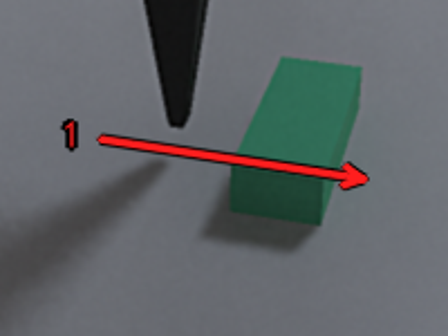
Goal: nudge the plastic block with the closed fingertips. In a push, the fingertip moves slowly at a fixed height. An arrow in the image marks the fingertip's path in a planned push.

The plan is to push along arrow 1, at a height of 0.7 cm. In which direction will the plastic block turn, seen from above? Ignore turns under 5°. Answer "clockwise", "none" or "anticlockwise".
anticlockwise
